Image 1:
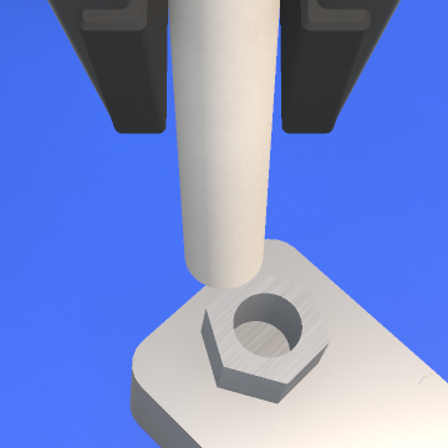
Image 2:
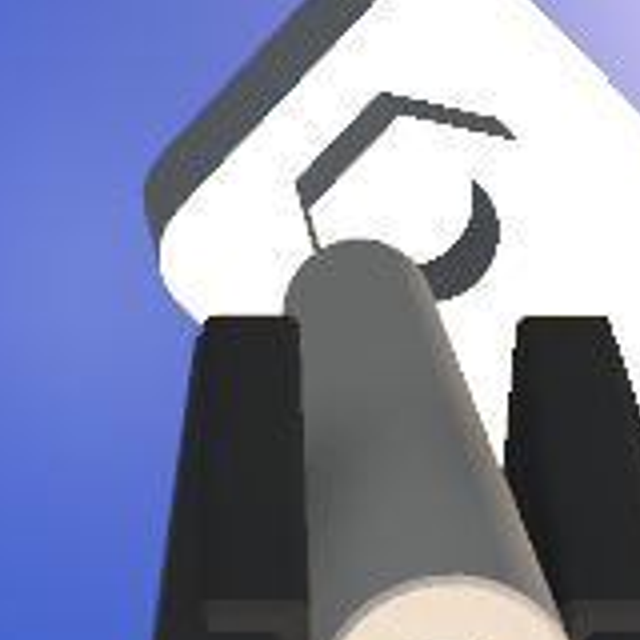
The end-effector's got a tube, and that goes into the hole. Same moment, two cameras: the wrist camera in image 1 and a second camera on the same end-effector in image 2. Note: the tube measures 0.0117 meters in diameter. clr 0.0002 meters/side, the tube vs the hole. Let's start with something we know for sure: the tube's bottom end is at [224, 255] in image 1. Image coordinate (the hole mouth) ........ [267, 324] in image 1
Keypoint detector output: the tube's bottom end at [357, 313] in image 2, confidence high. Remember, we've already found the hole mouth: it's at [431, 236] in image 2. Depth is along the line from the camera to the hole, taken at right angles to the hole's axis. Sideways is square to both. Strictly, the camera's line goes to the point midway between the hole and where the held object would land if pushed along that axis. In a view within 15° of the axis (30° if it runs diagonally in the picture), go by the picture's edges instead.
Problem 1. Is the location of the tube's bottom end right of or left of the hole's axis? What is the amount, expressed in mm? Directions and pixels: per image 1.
10 mm left

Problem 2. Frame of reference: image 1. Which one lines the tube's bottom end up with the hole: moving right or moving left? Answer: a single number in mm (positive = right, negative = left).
10

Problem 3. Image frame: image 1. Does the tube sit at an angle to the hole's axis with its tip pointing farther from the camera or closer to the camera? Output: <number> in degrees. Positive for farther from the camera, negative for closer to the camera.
-3

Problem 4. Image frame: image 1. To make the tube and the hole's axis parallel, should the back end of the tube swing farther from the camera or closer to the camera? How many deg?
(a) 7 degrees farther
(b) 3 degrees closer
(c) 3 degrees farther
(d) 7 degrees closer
b

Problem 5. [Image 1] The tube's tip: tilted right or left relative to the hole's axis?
Right

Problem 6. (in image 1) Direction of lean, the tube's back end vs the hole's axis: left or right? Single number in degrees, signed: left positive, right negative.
7
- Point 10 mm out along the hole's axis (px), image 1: [276, 300]
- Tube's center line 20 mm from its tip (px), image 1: [224, 172]
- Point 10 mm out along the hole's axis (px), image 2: [453, 267]
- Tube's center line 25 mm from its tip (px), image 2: [375, 389]
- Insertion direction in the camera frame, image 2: [-0.11, -0.38, 0.92]
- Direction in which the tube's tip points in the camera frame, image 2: [0.00, -0.30, 0.95]
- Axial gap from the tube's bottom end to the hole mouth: 24 mm
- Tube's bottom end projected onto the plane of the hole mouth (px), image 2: [315, 233]
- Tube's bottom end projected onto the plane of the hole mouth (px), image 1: [209, 319]

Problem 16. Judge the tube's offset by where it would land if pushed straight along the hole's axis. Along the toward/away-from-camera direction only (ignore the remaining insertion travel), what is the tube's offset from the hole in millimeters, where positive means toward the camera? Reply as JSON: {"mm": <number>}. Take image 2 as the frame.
{"mm": 6}

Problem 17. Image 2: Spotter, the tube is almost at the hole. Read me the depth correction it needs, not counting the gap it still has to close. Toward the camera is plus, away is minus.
-6 mm

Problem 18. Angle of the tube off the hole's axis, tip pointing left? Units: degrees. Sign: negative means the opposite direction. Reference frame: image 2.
-3

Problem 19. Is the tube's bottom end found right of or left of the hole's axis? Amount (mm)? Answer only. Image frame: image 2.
8 mm left
